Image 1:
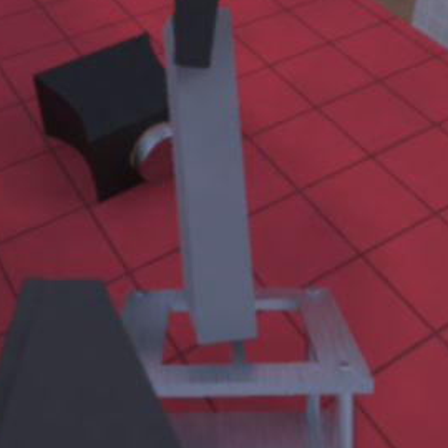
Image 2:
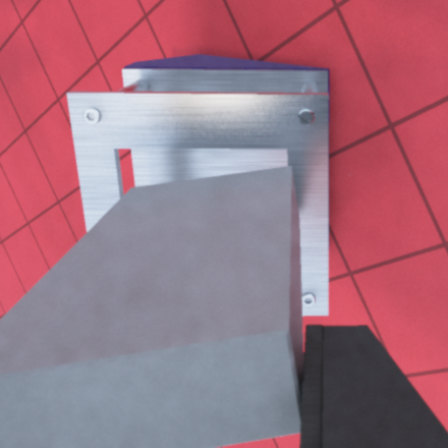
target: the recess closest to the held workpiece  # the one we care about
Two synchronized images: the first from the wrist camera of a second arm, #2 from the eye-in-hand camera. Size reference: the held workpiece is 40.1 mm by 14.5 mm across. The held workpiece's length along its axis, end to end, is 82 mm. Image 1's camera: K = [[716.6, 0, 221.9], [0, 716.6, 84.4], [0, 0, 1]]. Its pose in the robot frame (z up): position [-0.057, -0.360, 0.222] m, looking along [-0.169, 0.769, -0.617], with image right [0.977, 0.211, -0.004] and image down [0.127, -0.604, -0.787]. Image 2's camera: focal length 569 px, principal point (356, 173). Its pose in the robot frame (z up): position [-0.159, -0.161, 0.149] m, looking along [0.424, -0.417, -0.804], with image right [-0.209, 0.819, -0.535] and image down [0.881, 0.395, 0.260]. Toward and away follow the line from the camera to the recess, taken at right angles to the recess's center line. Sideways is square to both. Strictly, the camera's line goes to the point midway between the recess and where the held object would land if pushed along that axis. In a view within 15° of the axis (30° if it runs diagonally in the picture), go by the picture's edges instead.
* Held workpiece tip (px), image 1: (217, 317)
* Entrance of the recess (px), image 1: (198, 329)
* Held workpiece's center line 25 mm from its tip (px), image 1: (210, 225)
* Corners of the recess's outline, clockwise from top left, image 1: (170, 301), (229, 300), (232, 364), (159, 365)
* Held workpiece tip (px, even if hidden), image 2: (217, 203)
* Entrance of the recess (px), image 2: (203, 181)
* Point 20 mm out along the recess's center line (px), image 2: (185, 211)
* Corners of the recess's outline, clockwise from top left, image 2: (113, 148), (287, 149), (288, 212), (121, 213)
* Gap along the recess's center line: 1.8 mm
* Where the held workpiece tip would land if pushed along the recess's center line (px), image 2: (219, 200)
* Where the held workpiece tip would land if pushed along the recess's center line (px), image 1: (217, 323)
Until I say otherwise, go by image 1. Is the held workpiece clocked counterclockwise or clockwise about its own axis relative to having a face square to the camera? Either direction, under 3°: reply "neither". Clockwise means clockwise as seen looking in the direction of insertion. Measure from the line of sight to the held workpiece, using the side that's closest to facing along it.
Counterclockwise
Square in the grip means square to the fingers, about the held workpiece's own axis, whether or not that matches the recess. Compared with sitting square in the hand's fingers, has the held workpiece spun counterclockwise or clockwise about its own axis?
Counterclockwise
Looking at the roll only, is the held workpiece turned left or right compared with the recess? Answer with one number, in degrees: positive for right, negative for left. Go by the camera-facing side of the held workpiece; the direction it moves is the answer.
7
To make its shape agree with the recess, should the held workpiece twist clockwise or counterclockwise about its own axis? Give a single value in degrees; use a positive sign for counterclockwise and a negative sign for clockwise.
-7
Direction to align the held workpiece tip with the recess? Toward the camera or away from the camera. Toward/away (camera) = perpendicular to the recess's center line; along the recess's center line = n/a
Toward
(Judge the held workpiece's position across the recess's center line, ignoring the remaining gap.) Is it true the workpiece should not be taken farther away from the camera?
Yes
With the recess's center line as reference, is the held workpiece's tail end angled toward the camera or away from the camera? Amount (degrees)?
Away, 3°
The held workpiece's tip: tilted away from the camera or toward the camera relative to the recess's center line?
Toward
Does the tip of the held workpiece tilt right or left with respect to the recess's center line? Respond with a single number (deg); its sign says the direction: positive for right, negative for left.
4
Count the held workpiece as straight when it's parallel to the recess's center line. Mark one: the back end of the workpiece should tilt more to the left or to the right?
right
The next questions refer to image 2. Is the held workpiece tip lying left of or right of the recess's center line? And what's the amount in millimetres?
Right, 5.7 mm
